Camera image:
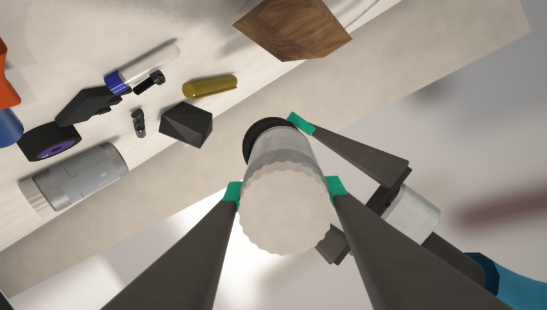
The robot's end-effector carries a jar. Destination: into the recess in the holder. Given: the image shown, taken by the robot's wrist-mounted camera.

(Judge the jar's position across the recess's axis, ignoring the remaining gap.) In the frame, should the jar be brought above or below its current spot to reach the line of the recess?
Below

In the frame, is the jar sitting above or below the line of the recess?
Above

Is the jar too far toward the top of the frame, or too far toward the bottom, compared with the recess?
Too far toward the top

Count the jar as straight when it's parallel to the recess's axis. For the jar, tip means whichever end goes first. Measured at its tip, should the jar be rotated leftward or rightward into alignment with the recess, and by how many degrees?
Leftward, 10.1°

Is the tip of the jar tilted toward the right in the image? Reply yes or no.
yes

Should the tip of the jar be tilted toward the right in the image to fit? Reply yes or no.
no

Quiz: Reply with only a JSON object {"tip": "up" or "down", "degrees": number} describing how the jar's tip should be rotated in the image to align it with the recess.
{"tip": "down", "degrees": 1.8}

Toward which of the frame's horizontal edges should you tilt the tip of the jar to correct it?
Toward the bottom edge

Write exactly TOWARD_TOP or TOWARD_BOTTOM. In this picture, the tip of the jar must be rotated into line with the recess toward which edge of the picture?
TOWARD_BOTTOM
